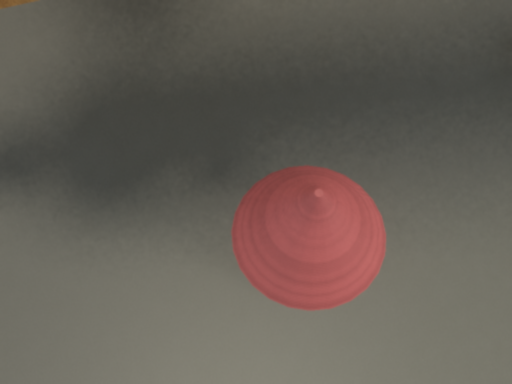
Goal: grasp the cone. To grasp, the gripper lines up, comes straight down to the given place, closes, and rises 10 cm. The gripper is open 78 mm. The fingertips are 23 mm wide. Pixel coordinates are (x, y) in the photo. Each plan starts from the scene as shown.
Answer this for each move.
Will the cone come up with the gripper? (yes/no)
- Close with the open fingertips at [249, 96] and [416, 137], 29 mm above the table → no
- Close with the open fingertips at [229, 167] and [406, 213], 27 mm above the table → no
